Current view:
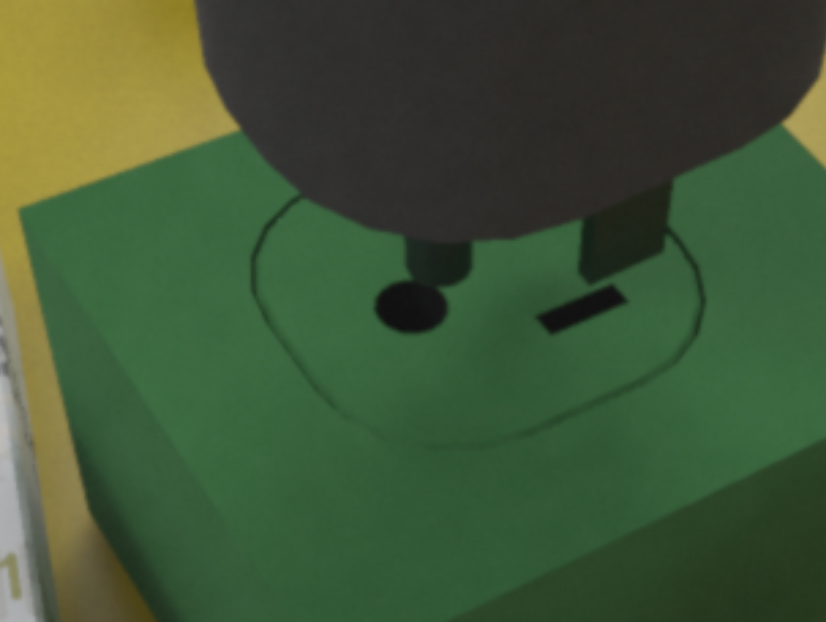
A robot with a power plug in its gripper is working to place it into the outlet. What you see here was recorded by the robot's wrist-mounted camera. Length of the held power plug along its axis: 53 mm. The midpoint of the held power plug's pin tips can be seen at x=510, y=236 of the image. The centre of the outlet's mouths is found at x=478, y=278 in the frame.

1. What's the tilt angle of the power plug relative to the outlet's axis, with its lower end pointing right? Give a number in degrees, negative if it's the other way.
2
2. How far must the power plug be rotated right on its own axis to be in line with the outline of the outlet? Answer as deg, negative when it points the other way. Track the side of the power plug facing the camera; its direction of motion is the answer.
0
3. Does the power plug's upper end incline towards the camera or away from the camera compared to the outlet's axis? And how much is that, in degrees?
towards, 2 degrees
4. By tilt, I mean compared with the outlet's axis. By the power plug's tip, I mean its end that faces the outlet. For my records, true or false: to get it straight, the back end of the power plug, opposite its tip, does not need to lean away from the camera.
False
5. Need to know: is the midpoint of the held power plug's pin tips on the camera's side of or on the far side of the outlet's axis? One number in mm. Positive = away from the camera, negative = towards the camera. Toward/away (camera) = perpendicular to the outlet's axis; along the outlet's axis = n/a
-2.8
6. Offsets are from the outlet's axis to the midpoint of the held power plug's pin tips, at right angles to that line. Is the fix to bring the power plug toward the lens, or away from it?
Away from the lens, 2.8 mm.
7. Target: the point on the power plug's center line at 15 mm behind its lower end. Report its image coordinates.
x=516, y=65
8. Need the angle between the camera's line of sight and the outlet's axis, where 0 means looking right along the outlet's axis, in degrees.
45 degrees
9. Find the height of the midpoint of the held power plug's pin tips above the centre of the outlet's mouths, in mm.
7.2 mm
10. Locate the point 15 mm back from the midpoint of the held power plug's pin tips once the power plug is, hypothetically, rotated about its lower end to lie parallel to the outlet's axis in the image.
x=524, y=61
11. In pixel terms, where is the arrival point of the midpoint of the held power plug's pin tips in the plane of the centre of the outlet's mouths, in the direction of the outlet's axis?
x=504, y=308
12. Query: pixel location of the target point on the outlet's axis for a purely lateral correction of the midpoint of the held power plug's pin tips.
x=483, y=206
